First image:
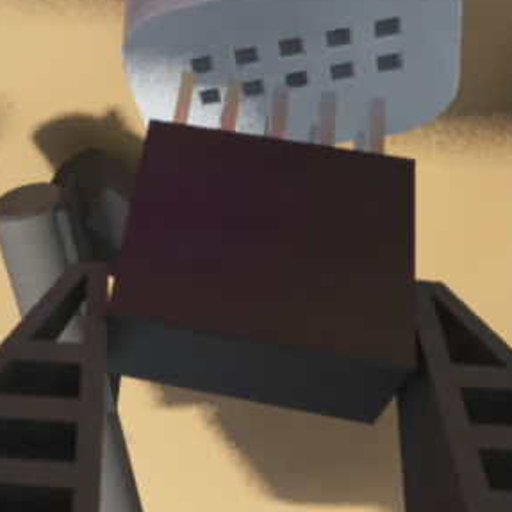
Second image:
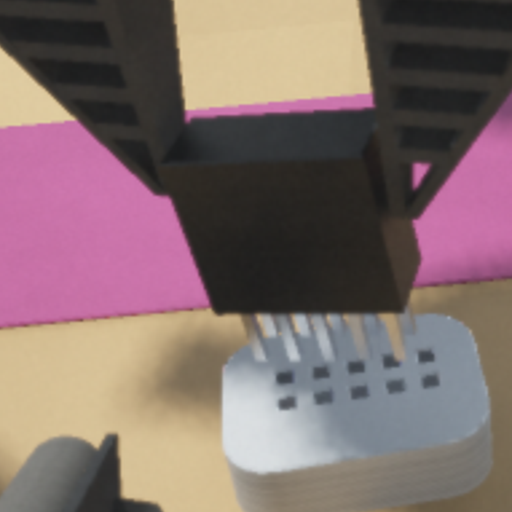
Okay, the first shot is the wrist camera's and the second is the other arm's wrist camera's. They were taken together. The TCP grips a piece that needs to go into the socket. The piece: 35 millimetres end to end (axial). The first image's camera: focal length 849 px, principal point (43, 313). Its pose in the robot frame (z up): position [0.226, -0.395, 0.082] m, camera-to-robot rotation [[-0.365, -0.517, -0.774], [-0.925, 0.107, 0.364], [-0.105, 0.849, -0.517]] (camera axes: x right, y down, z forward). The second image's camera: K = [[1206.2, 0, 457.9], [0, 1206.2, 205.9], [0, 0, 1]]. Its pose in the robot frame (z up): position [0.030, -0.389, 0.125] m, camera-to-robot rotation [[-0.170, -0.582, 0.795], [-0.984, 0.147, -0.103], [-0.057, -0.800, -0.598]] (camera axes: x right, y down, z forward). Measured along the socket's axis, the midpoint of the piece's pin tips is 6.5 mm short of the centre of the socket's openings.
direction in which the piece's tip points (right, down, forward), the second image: [0.17, 0.81, 0.56]

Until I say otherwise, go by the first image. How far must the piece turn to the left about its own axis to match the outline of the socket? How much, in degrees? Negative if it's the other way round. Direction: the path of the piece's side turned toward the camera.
20

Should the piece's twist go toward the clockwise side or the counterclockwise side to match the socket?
counterclockwise
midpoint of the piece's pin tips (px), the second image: (336, 344)

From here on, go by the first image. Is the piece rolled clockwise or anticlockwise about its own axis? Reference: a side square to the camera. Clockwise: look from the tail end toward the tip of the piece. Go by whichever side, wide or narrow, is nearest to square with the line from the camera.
clockwise
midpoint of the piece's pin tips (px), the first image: (276, 106)
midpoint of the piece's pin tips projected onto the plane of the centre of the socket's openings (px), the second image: (342, 377)
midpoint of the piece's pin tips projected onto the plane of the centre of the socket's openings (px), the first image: (274, 66)
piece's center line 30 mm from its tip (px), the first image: (249, 330)
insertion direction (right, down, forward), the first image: [0.11, -0.85, 0.52]

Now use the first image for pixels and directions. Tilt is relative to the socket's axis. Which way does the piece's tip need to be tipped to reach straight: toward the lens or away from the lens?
Toward the lens, by 2°.

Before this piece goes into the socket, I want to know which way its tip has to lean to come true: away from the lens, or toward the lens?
Toward the lens
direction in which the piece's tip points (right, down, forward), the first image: [0.22, -0.83, 0.51]
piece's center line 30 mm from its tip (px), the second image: (281, 165)
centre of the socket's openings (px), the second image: (357, 378)
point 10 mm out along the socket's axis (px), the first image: (297, 129)
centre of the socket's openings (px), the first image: (293, 65)
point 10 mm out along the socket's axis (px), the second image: (349, 325)

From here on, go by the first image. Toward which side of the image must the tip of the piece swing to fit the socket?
Left

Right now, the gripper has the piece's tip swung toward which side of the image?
Right

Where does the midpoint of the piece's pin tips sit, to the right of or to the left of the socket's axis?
left

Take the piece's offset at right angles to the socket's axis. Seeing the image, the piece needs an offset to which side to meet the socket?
The right

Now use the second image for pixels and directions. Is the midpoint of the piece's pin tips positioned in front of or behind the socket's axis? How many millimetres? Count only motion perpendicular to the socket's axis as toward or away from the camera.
behind, 0.6 mm

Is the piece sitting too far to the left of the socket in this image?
Yes

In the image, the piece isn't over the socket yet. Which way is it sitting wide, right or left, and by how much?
Left, 2.1 mm
